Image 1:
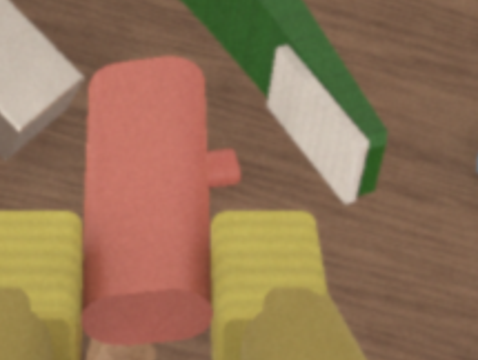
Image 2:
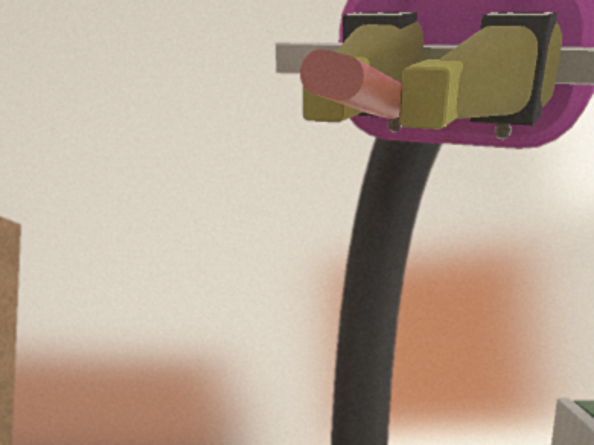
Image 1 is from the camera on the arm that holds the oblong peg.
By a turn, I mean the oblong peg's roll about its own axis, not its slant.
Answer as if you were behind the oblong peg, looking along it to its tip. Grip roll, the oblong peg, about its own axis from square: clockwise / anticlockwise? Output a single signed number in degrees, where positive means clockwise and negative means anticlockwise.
-10.2
